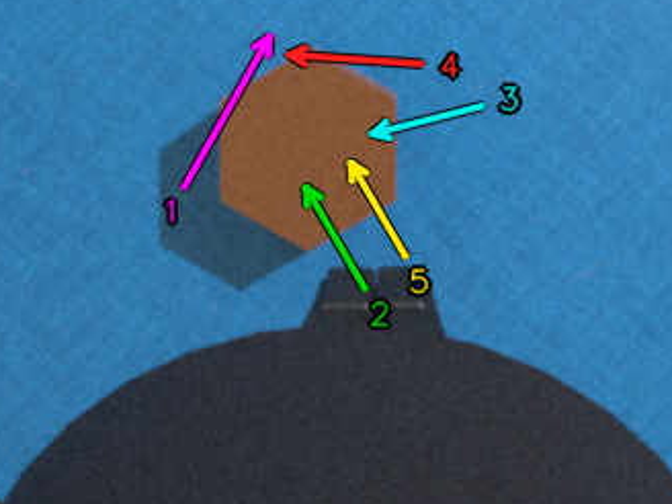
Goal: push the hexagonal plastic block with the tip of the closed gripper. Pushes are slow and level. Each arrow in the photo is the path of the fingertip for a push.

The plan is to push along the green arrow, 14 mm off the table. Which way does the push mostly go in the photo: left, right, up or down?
up

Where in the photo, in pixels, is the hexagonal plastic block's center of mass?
[312, 144]

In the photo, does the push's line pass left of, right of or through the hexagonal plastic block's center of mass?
Left of it

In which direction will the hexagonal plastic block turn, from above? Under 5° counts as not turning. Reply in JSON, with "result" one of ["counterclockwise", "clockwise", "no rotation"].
{"result": "clockwise"}
